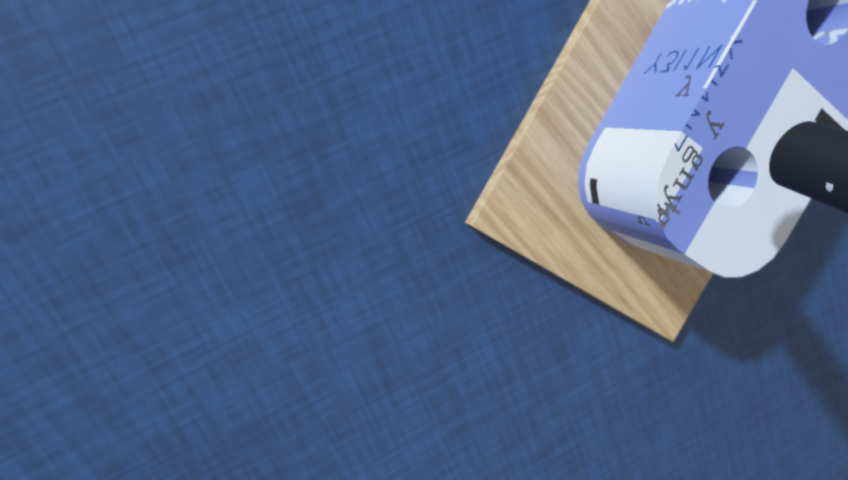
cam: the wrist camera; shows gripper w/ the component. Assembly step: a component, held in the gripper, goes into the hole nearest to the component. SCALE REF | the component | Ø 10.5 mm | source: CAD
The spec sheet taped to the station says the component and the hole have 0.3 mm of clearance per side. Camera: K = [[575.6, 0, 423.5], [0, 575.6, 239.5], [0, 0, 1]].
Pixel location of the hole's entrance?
x=733, y=178
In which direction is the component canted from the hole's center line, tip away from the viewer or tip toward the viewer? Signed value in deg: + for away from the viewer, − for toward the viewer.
0
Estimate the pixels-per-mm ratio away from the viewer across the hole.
4.4
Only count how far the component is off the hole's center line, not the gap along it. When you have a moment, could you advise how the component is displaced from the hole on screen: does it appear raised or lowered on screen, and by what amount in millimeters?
Raised, 5.0 mm
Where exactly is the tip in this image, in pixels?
x=795, y=154
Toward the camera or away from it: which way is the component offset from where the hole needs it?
Toward
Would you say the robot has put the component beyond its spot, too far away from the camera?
No
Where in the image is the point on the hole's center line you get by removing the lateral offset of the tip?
x=796, y=186
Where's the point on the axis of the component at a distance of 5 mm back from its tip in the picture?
x=823, y=163
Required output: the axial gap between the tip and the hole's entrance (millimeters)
12.4
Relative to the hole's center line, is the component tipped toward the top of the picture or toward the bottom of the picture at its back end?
Down
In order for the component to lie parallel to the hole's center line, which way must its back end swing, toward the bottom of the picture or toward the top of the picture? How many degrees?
12° up
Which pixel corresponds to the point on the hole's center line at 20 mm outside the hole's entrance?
x=843, y=193
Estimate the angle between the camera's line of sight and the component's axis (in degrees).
51
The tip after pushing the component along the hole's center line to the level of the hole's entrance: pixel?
x=731, y=149
